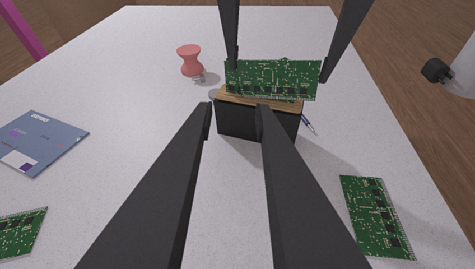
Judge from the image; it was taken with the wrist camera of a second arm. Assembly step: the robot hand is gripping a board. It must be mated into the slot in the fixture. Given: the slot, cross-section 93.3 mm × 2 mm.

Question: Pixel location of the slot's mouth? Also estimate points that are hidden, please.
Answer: (257, 100)
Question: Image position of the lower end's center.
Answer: (276, 98)
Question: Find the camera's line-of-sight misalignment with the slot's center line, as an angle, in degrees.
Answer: 52
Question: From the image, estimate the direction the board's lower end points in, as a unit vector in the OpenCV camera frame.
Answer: [0.13, 0.72, 0.69]
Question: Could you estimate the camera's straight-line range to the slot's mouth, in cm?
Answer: 28.3 cm
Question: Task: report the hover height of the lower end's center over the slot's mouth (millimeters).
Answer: 6.0
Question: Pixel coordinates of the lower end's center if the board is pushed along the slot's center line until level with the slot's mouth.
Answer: (276, 102)
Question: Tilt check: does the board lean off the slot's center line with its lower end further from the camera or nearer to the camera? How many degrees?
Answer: 1° nearer
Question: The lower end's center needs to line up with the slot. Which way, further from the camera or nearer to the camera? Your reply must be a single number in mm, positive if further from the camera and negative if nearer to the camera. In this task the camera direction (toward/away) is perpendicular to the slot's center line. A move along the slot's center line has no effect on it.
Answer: +1.9
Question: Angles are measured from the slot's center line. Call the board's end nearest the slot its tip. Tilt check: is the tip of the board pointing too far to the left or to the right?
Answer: right
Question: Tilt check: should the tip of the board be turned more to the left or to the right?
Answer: left
